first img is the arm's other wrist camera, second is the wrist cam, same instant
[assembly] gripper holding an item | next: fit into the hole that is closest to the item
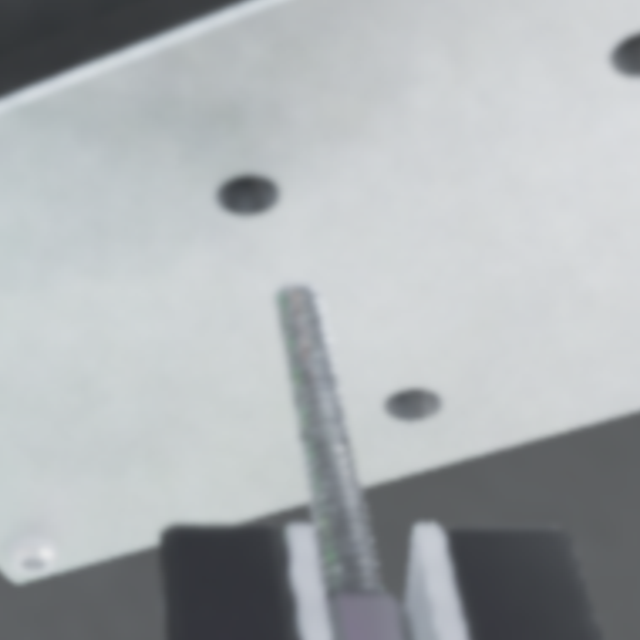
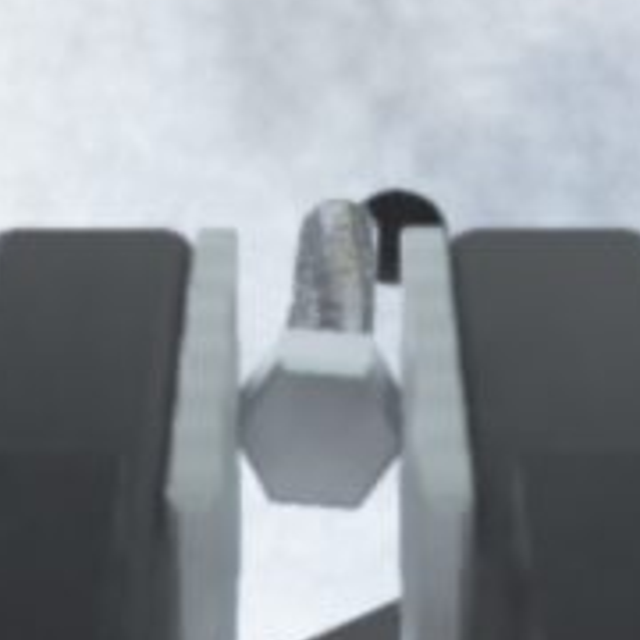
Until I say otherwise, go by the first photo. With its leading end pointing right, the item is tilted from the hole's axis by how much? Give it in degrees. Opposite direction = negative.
-1

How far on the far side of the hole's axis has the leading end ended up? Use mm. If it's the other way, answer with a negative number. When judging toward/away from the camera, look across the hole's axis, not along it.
3.5

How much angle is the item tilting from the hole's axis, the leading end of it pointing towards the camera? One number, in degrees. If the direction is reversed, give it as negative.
5

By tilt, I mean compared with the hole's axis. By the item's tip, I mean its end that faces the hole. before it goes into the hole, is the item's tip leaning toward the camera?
yes
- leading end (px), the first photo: x=297, y=293
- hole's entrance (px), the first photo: x=248, y=195
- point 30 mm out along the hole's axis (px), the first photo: x=307, y=564
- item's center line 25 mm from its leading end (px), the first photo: x=362, y=635
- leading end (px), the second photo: x=338, y=233
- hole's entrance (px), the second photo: x=396, y=238
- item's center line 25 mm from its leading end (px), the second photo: x=321, y=414
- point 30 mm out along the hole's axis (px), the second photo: x=407, y=506
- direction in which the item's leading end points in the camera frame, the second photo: [0.04, -0.26, 0.97]
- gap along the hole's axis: 7.1 mm
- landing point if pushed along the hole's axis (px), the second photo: x=339, y=183
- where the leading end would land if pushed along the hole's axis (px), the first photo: x=283, y=218

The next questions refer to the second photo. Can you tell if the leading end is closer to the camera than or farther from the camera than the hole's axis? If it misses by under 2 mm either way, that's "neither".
closer

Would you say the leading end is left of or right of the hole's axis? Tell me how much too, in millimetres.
left, 3.0 mm

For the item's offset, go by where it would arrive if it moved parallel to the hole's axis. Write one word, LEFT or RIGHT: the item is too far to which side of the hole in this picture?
LEFT
